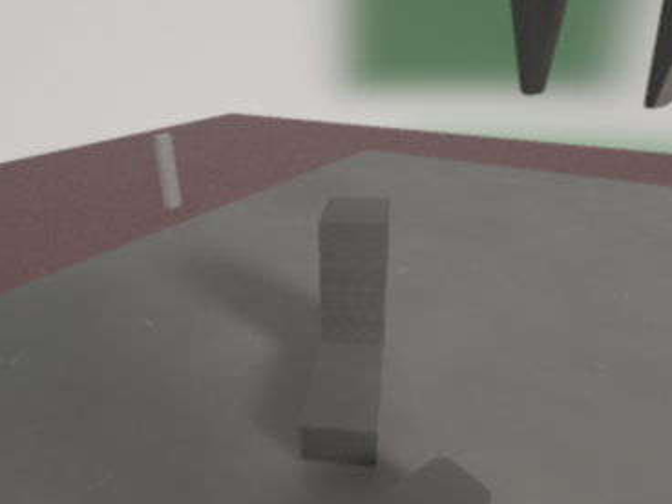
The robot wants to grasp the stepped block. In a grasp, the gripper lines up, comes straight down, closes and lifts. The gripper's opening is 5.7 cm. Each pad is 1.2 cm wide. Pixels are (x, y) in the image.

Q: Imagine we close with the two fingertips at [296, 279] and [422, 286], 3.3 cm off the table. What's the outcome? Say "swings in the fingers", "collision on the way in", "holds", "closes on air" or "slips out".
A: holds
